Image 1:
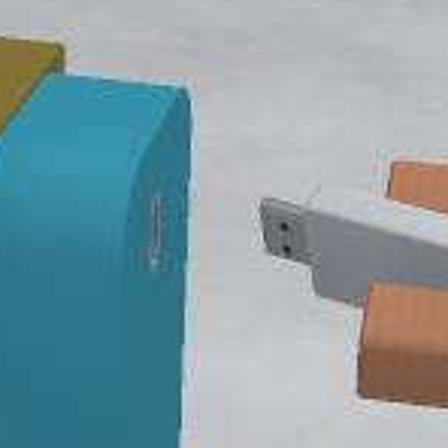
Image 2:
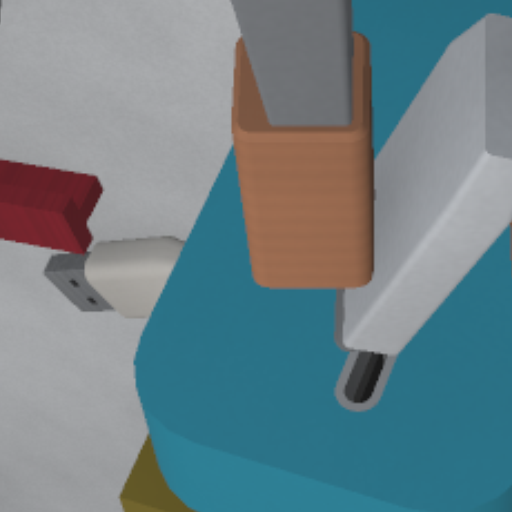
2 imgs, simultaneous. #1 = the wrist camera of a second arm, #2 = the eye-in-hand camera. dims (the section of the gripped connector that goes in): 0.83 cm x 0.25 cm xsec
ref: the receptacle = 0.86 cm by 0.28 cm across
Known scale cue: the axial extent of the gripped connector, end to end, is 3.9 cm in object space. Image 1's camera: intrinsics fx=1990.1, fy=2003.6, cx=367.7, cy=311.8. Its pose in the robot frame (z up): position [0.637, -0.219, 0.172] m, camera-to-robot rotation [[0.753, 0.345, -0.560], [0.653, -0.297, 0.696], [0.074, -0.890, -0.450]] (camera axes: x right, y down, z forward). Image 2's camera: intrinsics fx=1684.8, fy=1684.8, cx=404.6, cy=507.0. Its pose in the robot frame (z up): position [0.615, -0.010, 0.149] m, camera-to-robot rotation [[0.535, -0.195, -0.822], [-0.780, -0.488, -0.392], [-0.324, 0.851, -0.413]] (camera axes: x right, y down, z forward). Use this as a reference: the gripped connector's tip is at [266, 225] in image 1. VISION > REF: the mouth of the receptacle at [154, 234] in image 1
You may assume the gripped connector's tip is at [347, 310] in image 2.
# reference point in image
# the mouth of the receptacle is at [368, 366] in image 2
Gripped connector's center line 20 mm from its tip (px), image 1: [415, 266]
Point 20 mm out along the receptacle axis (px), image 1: [318, 253]
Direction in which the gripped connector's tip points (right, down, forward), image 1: [-0.89, -0.26, 0.38]
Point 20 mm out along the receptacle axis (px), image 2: [363, 250]
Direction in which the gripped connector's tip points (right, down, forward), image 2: [-0.33, 0.30, 0.89]
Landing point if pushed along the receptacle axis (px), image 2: [351, 385]
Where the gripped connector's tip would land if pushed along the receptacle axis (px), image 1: [156, 212]

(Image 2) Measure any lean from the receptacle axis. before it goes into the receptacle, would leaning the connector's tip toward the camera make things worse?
no

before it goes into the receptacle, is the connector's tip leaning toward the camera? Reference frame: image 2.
no

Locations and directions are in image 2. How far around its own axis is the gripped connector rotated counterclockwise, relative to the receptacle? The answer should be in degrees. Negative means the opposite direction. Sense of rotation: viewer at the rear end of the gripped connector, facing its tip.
+19

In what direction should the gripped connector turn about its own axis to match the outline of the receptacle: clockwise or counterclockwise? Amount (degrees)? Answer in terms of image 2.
Clockwise, 19 deg

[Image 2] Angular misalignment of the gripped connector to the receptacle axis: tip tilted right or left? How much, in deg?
Left, 19 deg

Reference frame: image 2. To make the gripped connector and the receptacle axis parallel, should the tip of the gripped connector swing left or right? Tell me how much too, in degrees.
Right, 19 deg

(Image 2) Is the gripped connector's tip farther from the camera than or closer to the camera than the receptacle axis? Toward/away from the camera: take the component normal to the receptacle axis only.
Closer

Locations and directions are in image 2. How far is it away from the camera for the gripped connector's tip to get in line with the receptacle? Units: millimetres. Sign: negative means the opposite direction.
+2.0
